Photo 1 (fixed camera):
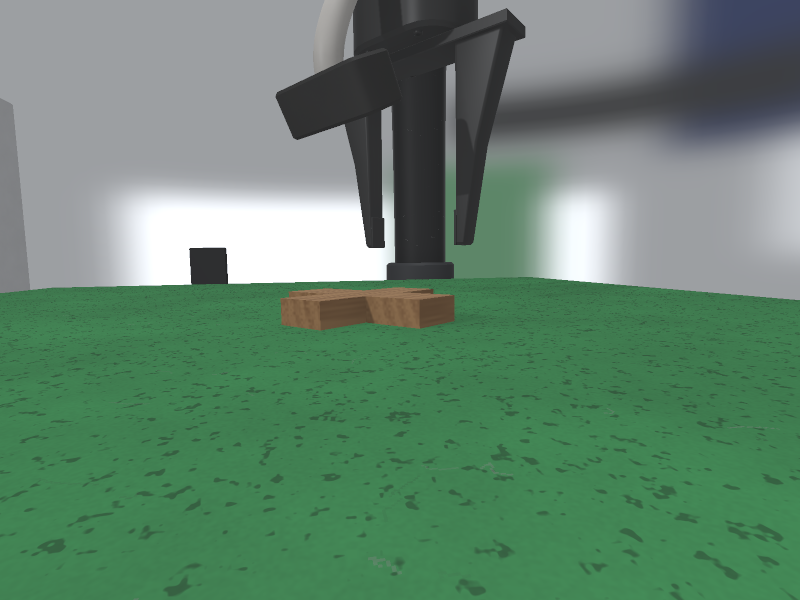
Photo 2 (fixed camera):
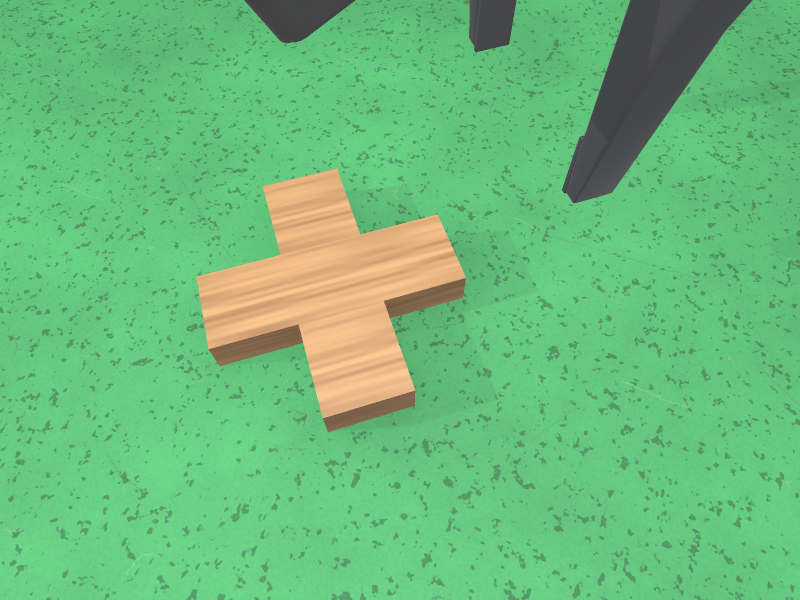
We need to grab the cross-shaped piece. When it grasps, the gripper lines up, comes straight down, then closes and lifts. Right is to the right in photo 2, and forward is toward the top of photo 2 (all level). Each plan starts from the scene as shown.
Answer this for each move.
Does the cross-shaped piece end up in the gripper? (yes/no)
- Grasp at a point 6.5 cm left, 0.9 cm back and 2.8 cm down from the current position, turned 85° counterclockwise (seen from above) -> yes
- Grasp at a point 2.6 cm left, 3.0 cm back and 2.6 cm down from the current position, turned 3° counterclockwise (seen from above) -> yes
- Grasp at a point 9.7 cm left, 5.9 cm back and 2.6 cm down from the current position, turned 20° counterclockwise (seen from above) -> no
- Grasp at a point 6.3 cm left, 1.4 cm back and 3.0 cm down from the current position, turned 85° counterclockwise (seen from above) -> yes
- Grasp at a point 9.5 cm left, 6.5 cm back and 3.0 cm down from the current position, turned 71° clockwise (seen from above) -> no
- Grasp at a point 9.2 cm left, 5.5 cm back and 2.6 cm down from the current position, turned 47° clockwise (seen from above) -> no
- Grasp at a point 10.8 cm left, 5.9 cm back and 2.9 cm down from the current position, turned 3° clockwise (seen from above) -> no
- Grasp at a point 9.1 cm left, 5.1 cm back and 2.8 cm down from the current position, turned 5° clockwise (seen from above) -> yes
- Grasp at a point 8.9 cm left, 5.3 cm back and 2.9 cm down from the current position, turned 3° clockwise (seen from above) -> yes
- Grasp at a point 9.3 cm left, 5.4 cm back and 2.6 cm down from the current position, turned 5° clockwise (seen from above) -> yes
